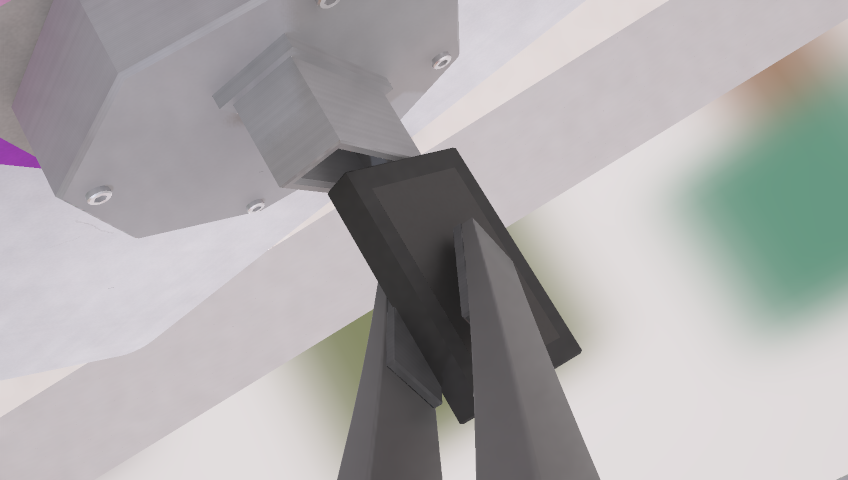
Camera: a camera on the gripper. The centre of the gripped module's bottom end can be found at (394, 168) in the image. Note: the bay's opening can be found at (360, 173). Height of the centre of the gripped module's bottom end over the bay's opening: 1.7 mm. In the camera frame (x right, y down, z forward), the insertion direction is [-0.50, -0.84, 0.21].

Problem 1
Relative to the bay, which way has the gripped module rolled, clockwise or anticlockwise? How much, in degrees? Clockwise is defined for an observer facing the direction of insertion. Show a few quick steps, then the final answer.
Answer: Across its tip, its midline runs from (385, 177) to (402, 159)
Matched to the bay, that would run from (381, 177) to (406, 158)
So it's rolled about 25° anticlockwise
Answer: 25° anticlockwise

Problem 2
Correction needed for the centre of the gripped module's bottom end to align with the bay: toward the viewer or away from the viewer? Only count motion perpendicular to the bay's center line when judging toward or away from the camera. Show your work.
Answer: Tip at (394, 168), bay at (360, 173)
Gap along the axis ≈ 1.7 mm
Pushed straight in, it lands at (390, 161)
Its miss has a component of 4.9 px away from the viewer
Scale that way ≈ 1.48 px/mm
Offset = 4.9 / 1.48 = 3.3 mm
Answer: Toward

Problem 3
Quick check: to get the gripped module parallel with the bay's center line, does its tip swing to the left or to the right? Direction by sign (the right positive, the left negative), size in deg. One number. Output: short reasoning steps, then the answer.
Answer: Tip at (394, 168)
20 mm back along its center line: (441, 246)
If it were straight, that would be at (441, 246)
The difference has a component of 0.0 px to the right
At about 4.79 px/mm, that's 0.0 / 4.79 = 0.0 mm
Its rear end leans asin(0.0 / 20) = 0° that way
Answer: 0

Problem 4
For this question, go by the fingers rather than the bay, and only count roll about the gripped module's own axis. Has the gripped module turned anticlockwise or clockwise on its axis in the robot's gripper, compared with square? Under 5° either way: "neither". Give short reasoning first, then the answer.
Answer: Across its tip, its midline runs from (385, 177) to (402, 159)
Square in the fingers, that would run from (381, 177) to (406, 158)
So it's rolled about 25° anticlockwise
Answer: Anticlockwise

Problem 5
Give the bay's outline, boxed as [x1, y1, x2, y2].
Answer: [299, 151, 411, 191]

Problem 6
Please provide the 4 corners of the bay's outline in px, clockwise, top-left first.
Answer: (299, 181), (337, 151), (411, 167), (378, 191)

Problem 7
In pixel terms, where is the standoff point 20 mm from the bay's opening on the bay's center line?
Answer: (407, 254)

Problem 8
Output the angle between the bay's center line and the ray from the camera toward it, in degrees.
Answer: 72

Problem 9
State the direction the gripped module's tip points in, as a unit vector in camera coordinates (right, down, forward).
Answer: [-0.50, -0.84, 0.21]

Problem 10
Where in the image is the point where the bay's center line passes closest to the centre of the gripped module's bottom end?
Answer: (363, 180)
